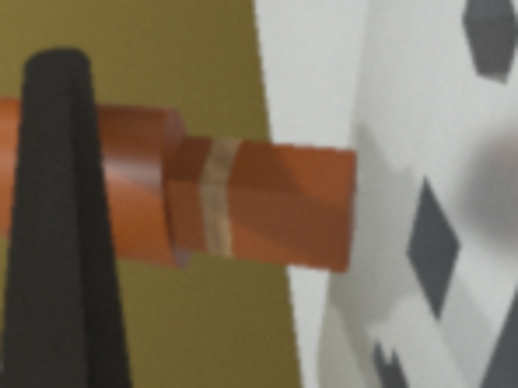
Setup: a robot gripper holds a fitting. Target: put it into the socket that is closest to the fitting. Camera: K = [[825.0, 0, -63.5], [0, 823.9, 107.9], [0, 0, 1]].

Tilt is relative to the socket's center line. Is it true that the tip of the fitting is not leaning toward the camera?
No

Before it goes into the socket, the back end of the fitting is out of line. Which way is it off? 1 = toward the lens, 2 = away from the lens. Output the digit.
2

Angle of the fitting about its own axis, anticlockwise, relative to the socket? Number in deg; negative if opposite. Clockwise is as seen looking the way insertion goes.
3

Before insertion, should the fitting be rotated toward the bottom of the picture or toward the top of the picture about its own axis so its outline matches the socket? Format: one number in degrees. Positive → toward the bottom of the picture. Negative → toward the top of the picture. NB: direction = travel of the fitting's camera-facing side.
3

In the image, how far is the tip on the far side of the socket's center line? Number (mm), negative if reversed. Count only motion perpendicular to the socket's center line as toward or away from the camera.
1.4

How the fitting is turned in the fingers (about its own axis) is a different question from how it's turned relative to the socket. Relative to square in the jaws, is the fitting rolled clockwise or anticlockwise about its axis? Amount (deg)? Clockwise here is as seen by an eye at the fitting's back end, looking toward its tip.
5 degrees clockwise

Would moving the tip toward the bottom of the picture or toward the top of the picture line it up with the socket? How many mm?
5.1 mm down

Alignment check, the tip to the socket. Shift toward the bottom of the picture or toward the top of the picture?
Down

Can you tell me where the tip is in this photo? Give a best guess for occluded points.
(352, 212)

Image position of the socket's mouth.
(431, 250)

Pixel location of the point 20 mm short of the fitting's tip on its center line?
(187, 193)

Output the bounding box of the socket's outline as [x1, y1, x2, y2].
[406, 174, 461, 325]

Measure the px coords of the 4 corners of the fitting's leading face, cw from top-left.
(356, 152), (355, 222), (348, 271), (348, 200)

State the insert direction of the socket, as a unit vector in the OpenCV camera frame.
[0.98, -0.10, -0.19]

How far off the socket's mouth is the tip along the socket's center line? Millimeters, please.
7.6 mm

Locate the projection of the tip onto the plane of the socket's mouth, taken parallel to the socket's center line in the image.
(419, 207)
